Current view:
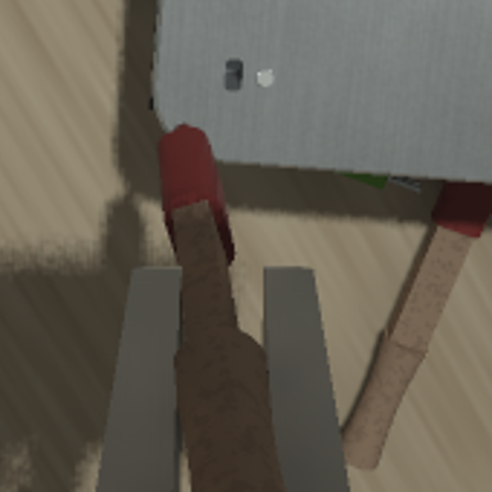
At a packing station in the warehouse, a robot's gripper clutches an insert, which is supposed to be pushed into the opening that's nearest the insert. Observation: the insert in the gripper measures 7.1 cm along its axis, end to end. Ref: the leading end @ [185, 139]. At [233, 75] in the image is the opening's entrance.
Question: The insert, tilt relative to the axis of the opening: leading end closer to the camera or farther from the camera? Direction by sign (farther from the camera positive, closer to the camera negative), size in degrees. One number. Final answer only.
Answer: -2
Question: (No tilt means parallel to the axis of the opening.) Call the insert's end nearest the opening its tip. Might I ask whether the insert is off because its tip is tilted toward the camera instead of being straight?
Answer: Yes
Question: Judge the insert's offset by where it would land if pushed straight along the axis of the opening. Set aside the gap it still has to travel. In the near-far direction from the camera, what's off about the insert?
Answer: It's too far from the camera.
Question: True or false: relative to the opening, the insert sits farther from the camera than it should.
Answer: True
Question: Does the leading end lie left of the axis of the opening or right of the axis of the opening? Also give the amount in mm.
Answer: left, 5.7 mm
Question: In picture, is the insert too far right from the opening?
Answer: No
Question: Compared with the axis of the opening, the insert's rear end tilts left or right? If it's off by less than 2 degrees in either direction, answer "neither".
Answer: right
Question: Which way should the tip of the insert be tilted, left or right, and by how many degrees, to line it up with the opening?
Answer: Right, 5 degrees
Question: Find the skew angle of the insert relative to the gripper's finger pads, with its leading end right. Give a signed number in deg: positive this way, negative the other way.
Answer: -5
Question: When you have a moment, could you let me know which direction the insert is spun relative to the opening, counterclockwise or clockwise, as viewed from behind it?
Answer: Counterclockwise
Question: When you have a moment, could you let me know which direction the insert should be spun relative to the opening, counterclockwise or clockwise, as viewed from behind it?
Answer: Clockwise
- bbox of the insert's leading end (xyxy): [174, 122, 196, 155]
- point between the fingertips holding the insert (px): [222, 311]
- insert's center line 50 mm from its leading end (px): [223, 396]
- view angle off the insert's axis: 24 degrees
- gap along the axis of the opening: 10.4 mm
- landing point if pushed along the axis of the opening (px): [187, 107]
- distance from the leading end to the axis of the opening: 7.1 mm
